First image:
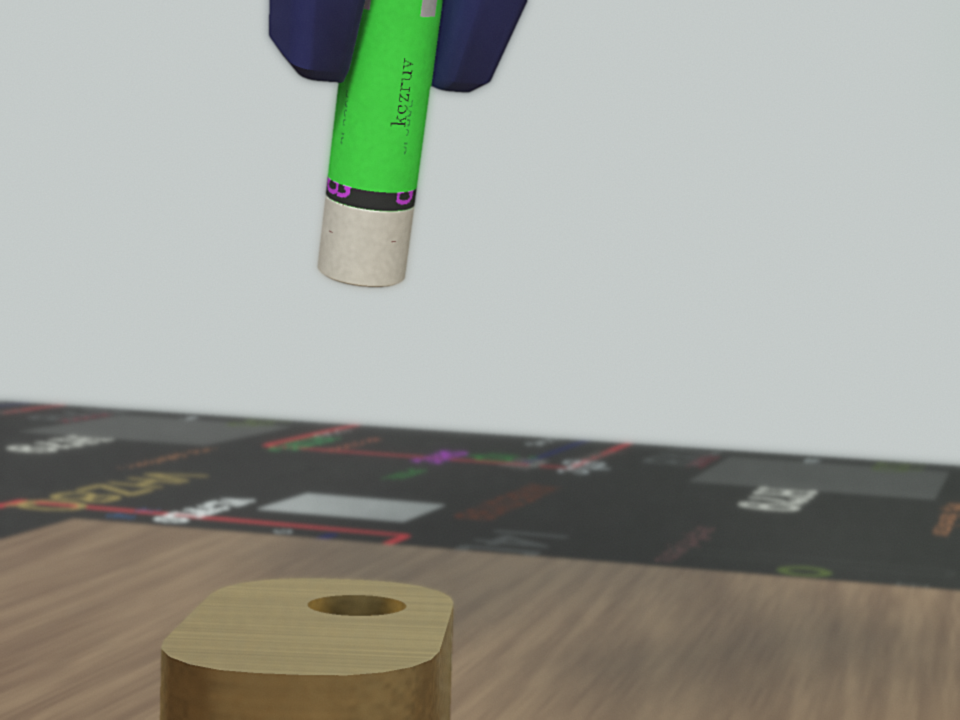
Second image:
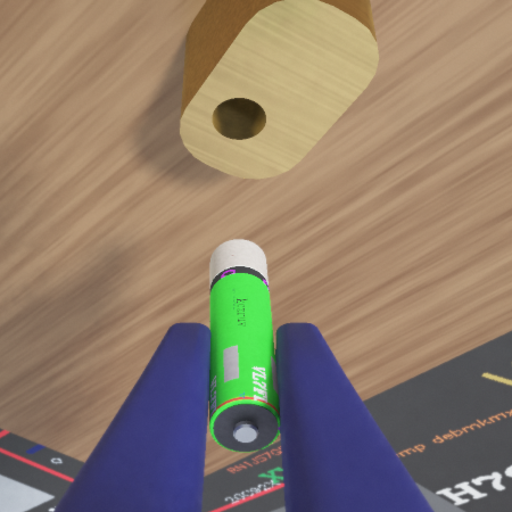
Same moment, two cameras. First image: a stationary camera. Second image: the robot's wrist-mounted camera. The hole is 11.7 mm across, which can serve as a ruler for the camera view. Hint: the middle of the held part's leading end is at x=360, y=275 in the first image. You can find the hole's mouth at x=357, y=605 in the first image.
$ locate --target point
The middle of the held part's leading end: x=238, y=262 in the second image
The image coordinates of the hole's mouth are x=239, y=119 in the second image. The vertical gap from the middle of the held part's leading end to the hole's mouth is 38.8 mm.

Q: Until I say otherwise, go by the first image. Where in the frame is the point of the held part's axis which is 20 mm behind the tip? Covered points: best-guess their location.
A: x=381, y=106
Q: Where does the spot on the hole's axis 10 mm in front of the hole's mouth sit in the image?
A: x=359, y=520
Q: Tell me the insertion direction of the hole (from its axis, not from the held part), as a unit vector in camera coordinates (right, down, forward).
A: [-0.03, 1.00, 0.07]
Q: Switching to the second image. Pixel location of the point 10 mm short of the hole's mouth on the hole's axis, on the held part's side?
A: x=239, y=151
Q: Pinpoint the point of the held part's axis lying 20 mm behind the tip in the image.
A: x=241, y=327
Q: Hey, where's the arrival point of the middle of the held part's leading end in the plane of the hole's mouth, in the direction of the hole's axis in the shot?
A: x=238, y=124
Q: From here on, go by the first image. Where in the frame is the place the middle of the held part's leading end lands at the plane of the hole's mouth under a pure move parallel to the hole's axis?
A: x=352, y=602
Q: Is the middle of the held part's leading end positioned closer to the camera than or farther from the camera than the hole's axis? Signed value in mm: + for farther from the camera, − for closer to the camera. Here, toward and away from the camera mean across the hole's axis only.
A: +1.3
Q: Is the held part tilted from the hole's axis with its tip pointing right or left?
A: left
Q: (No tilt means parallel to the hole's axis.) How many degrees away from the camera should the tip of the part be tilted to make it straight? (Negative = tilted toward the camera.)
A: -16°
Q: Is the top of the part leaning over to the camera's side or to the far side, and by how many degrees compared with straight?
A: To the camera's side, 16 degrees.
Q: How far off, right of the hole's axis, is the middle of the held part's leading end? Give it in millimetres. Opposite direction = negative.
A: -0.5
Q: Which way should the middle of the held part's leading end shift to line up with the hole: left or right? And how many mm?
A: 0.5 mm right
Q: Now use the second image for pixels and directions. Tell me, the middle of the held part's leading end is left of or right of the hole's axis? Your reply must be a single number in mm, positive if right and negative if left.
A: -0.1
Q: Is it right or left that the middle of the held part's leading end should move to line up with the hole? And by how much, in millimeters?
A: 0.1 mm right
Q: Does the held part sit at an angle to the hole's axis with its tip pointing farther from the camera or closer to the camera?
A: farther
